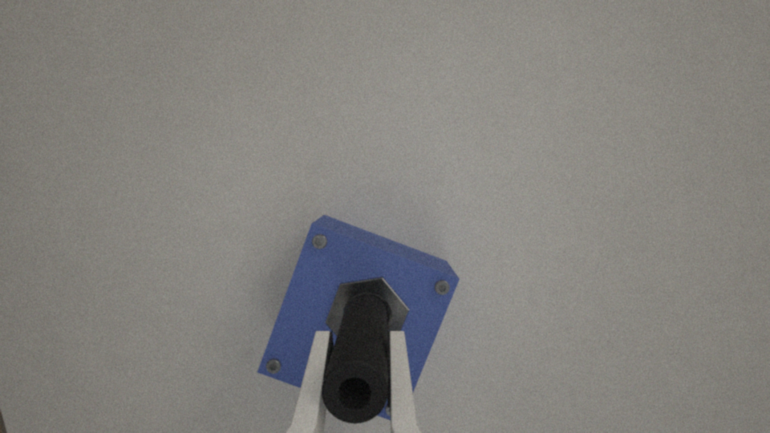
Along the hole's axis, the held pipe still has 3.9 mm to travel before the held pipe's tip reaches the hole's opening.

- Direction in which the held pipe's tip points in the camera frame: [0.00, -0.11, 0.99]
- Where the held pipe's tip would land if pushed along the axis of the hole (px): [365, 312]

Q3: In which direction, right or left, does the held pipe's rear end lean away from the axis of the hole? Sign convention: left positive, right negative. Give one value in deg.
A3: 0

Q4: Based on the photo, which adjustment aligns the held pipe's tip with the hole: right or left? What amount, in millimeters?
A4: Right, 0.8 mm

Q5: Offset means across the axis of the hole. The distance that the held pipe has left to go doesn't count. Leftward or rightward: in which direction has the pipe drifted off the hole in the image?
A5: Leftward

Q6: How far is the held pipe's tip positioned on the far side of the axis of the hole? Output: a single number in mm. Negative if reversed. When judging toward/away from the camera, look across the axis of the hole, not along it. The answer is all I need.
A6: -1.9

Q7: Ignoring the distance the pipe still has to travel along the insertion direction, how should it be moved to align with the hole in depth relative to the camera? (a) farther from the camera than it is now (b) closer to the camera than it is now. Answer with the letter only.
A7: a
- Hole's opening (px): [367, 316]
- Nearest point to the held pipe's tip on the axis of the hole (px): [366, 320]
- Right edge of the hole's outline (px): [389, 319]
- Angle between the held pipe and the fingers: 27°
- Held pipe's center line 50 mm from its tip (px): [356, 380]
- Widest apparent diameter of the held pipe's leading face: 43 px
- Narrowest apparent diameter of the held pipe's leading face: 41 px
